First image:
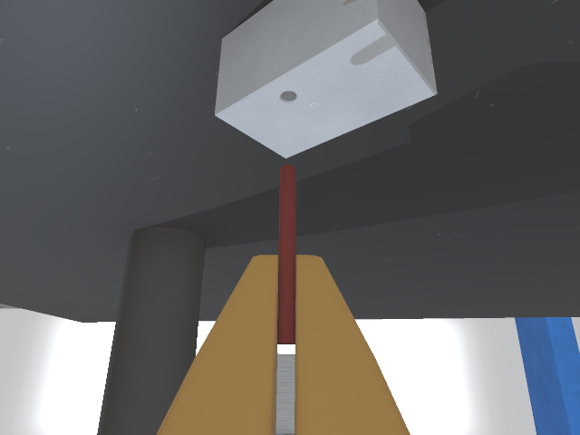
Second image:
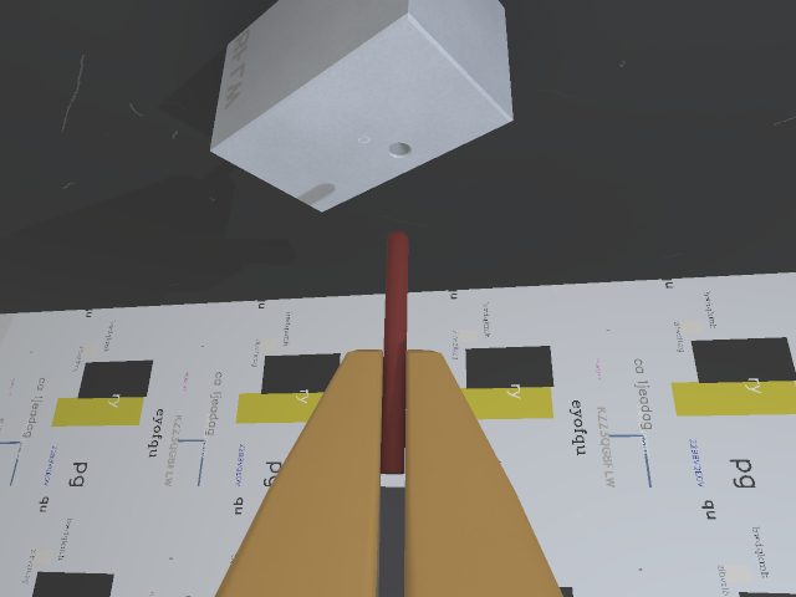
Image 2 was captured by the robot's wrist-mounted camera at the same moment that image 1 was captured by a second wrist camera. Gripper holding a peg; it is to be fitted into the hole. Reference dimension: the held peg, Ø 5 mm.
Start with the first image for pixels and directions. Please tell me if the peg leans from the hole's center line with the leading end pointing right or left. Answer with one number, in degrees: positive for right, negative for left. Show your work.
Leading end at (288, 165)
50 mm back along its center line: (286, 327)
If it were straight, that would be at (285, 327)
The difference has a component of 1.4 px right
At about 3.71 px/mm, that's 1.4 / 3.71 = 0.4 mm
Its tail end leans asin(0.4 / 50) = 0° that way
Answer: 0
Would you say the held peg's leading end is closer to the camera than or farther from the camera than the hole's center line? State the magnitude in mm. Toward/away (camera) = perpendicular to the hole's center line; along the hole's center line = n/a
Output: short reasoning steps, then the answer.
The first image: leading end at (288, 165), hole at (289, 97)
The second image: leading end at (398, 232), hole at (399, 150)
Let g be the gap along the axis, d the offset away from the first image's camera, and s the offset to the right in the first image
s ≈ 0.1 mm
In the first image it looks 20.6 mm out along the axis: 0.78 g + 0.62 d = 20.6
In the second image it looks 18.5 mm out along the axis: 0.8 g - 0.6 d = 18.5
Solving: g = 24.7 mm, d = 2.1 mm
Answer: 2.1 mm farther
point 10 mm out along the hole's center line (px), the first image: (288, 122)
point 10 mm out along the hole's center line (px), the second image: (398, 183)
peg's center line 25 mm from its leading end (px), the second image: (395, 333)
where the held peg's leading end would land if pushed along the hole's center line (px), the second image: (399, 145)
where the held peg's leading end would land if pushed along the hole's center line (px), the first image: (289, 101)
